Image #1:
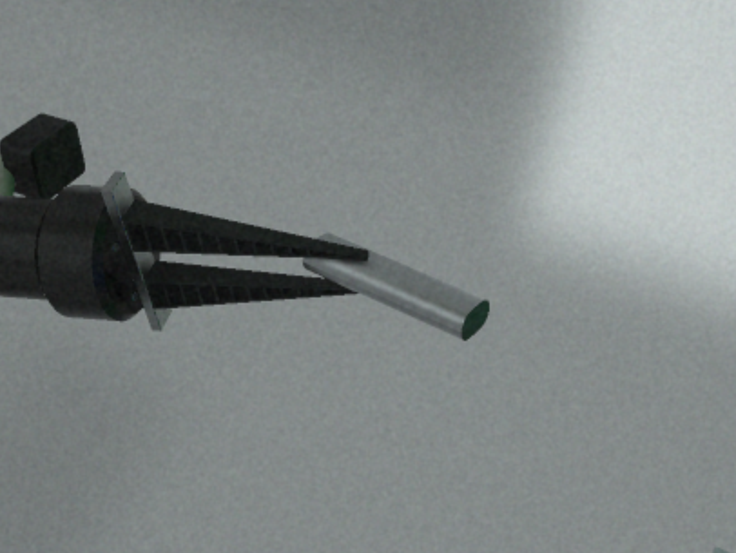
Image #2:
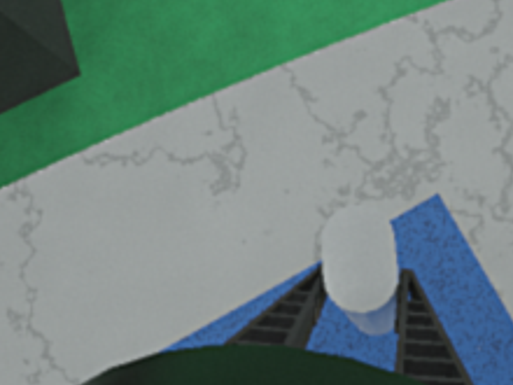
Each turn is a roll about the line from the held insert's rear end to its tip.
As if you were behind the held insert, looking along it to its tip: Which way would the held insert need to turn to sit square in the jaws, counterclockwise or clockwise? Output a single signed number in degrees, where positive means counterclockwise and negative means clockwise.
-10
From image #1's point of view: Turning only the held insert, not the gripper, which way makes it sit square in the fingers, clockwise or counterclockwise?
Counterclockwise
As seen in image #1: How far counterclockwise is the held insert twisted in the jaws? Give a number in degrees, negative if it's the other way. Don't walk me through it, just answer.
-10
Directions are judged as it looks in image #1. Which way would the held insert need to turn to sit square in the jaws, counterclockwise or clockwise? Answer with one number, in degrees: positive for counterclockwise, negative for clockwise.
10
